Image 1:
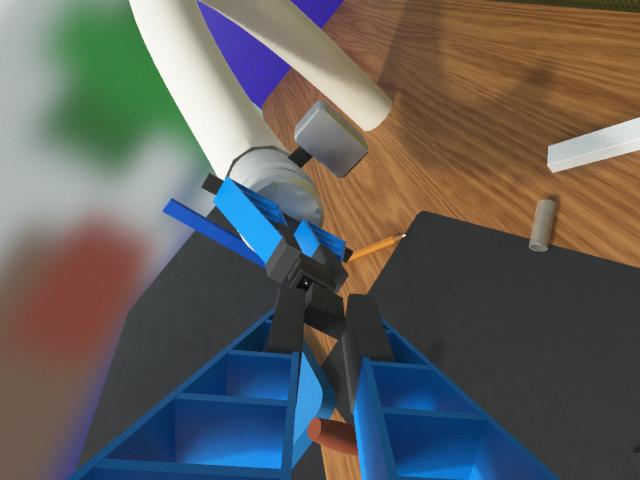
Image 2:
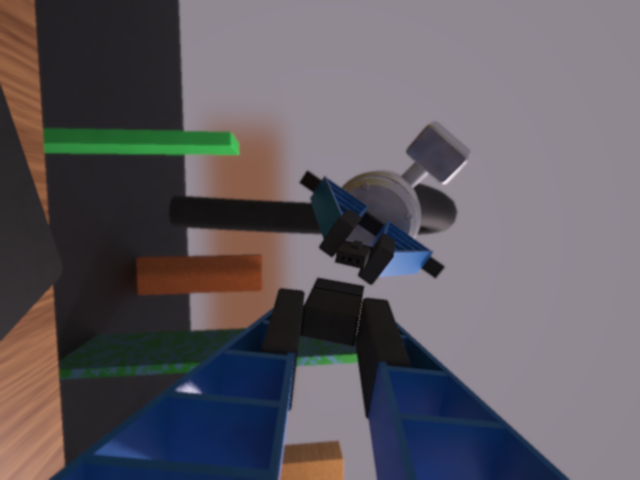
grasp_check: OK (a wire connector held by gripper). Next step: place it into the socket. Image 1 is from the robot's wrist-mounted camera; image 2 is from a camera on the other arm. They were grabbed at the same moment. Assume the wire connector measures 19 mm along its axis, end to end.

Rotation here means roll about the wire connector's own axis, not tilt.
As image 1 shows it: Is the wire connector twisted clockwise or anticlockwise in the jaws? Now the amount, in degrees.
clockwise, 24°

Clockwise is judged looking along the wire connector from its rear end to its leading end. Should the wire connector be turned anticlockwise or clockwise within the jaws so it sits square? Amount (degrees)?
anticlockwise, 24°
